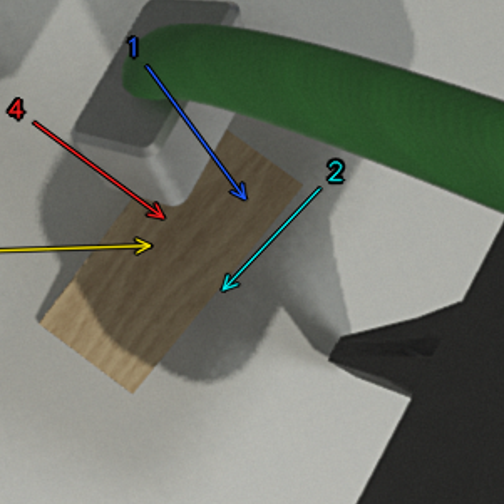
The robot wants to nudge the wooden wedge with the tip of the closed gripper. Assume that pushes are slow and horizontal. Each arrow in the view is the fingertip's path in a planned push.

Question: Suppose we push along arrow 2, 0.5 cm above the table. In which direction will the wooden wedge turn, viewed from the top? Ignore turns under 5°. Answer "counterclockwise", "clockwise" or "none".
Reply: none
